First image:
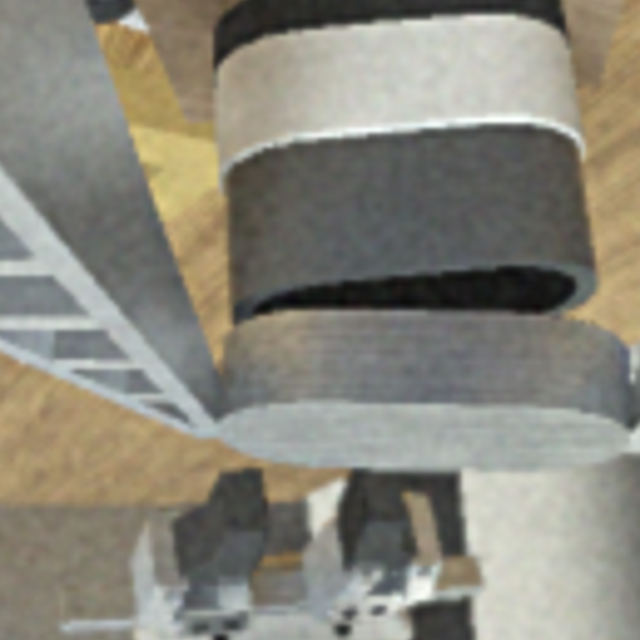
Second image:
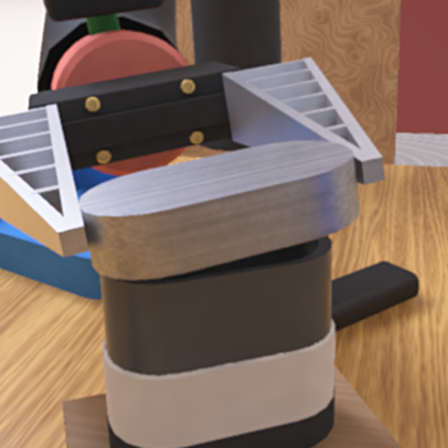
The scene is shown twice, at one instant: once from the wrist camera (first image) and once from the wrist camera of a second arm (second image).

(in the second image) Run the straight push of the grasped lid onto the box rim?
No. Tilt the grasped lid's tail end 7.5 degrees right, pivoting on its leading end. Move the grasped lid 2.3 mm left and 4.9 mm farther from the camera. Then guide it straight on.
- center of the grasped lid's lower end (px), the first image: (425, 354)
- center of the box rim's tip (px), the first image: (414, 305)
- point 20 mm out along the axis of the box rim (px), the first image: (428, 442)
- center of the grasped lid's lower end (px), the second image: (228, 231)
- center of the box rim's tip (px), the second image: (218, 248)
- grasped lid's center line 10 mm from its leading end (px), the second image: (220, 187)
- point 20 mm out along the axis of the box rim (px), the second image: (215, 162)
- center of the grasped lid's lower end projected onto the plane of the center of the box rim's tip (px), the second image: (228, 256)
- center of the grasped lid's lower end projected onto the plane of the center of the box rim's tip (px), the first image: (422, 316)
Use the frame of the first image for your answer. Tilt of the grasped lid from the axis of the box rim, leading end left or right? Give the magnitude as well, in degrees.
right, 6.7 degrees
